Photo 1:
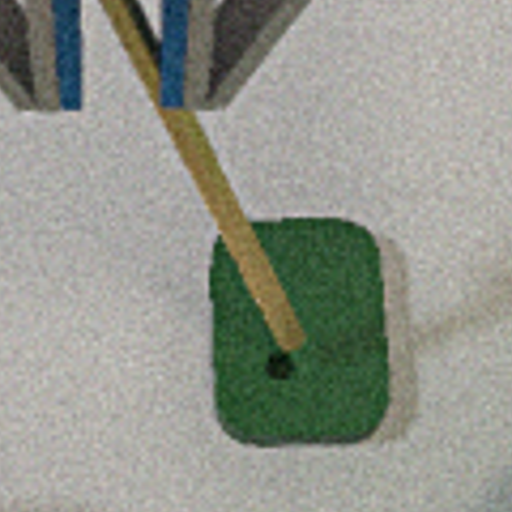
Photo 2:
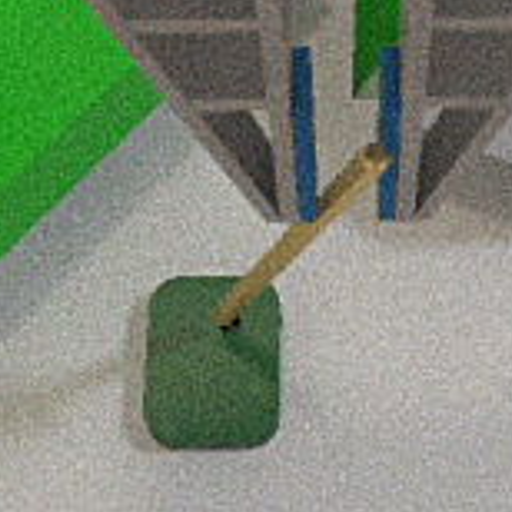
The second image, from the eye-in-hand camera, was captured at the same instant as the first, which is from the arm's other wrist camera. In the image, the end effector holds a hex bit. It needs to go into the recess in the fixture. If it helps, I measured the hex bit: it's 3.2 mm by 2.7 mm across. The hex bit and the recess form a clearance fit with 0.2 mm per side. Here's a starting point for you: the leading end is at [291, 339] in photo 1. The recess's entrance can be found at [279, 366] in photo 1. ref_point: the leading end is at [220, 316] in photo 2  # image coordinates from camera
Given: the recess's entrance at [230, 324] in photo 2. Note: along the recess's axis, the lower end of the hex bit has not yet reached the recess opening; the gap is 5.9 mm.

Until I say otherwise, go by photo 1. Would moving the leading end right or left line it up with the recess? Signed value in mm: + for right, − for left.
-0.5
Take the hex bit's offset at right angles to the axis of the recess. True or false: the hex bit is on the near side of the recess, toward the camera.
False
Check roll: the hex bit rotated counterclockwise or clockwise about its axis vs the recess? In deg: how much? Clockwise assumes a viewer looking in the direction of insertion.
Can't tell exactly from this view: somewhere between 27.0 degrees clockwise and 9.0 degrees counterclockwise. A closer look or another angle would help.
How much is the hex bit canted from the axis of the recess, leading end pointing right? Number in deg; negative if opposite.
18.2
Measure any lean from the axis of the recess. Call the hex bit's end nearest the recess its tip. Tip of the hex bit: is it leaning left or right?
Right.
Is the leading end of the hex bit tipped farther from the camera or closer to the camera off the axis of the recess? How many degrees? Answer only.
closer, 3.8 degrees
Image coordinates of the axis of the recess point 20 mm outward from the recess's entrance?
[294, 306]
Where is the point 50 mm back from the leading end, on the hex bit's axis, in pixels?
[162, 87]
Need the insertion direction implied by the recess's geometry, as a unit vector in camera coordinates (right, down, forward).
[-0.01, 0.45, 0.89]
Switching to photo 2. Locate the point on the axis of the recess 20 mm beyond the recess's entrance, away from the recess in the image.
[219, 270]
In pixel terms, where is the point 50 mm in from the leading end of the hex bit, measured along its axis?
[314, 219]
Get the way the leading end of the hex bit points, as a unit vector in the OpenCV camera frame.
[-0.29, 0.30, 0.91]
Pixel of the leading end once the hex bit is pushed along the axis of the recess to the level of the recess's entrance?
[224, 331]
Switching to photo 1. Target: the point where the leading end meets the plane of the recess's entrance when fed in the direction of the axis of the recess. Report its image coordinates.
[287, 356]
